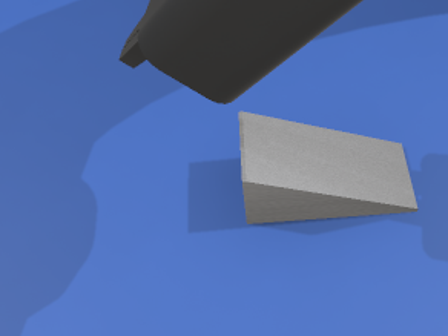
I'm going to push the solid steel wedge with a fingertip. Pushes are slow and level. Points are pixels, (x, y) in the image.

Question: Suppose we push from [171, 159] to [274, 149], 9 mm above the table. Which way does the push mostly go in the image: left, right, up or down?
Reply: right

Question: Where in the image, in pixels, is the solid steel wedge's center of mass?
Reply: [303, 171]

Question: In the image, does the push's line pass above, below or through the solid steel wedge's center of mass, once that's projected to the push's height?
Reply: Above it

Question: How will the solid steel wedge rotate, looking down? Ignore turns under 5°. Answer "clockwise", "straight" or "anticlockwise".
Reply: clockwise
